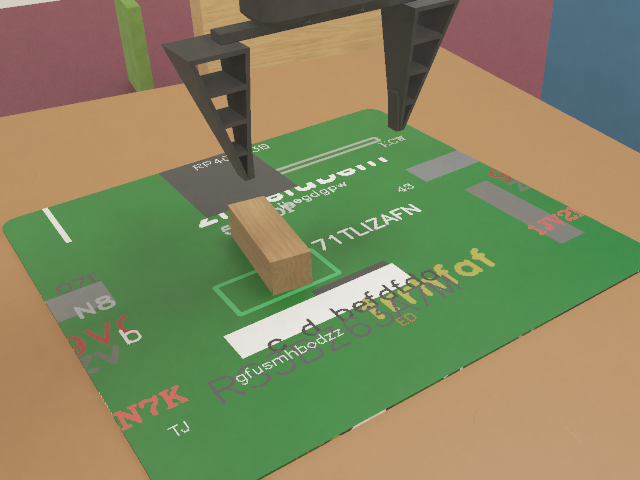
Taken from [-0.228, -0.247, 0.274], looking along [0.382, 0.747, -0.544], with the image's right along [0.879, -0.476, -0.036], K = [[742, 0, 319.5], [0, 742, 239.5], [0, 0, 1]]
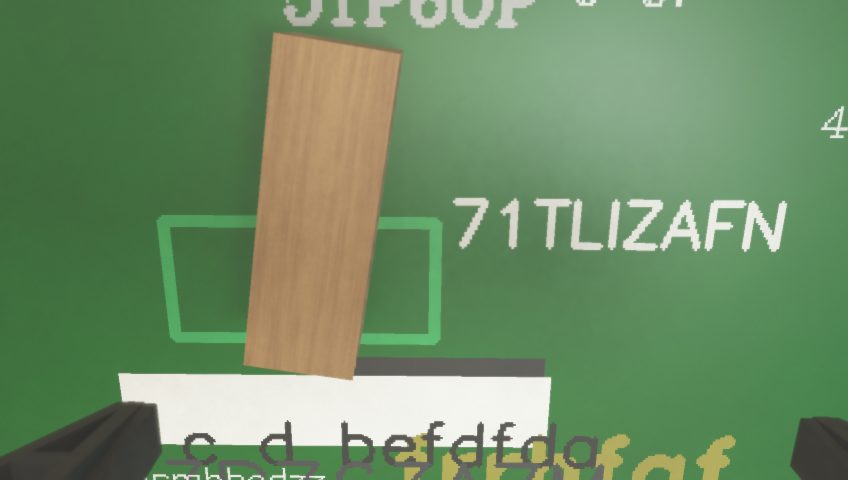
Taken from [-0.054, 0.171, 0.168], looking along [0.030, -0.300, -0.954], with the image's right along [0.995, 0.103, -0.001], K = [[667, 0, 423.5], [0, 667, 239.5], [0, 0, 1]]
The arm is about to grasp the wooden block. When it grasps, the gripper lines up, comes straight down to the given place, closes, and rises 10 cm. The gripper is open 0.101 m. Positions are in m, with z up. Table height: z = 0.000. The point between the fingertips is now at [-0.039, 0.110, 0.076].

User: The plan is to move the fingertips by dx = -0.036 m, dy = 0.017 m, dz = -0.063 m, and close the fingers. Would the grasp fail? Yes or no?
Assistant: No

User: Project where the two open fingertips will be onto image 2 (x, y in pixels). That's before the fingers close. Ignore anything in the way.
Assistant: [105, 202] and [526, 212]

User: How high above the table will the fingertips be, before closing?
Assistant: 0.013 m

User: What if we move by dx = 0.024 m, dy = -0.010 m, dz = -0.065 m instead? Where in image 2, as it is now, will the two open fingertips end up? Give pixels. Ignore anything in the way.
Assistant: [349, 323] and [739, 332]
